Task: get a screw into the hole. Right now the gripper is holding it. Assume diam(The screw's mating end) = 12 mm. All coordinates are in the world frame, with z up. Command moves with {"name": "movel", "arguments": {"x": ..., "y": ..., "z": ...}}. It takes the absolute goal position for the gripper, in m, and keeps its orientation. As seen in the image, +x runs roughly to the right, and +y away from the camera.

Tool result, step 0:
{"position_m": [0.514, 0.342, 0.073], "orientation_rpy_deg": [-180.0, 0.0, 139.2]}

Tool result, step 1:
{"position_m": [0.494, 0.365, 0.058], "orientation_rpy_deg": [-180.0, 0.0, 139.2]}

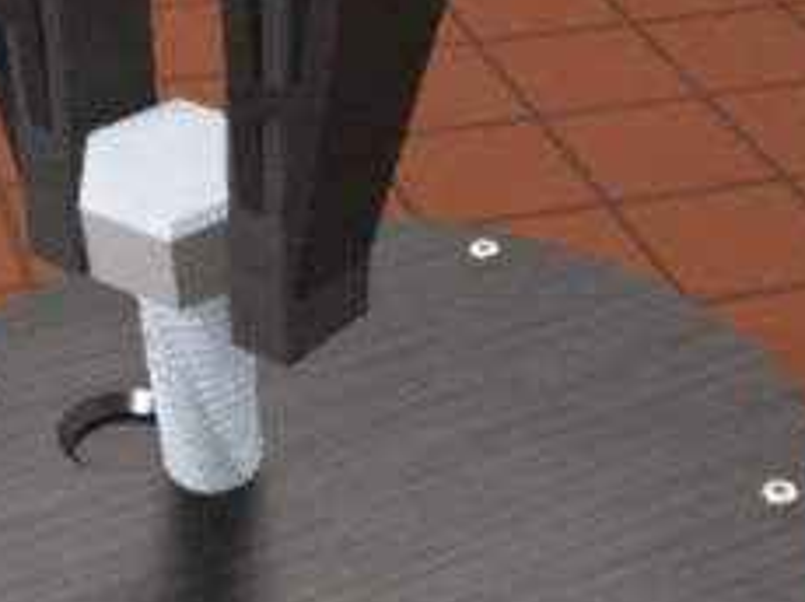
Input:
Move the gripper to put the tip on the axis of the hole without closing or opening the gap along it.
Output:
{"name": "movel", "arguments": {"x": 0.483, "y": 0.373, "z": 0.058}}
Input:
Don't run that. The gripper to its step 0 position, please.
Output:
{"name": "movel", "arguments": {"x": 0.514, "y": 0.342, "z": 0.073}}
